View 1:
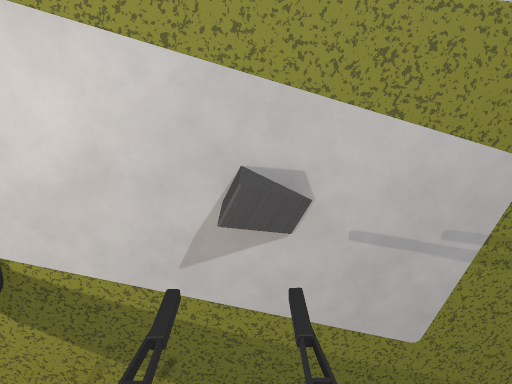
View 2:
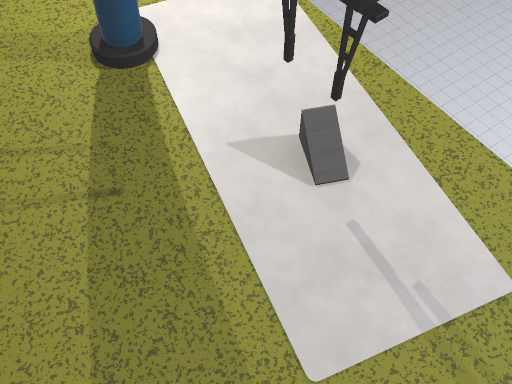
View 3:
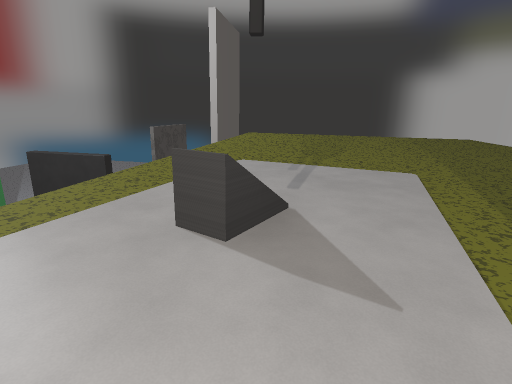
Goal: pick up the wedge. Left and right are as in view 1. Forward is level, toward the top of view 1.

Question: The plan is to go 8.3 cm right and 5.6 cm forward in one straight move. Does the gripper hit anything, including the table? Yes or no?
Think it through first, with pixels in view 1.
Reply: Path of the gripper's tip: [234, 293] to [395, 203]
Height above the table: 11.2 cm to 11.2 cm
Nothing is in the way.
Answer: No
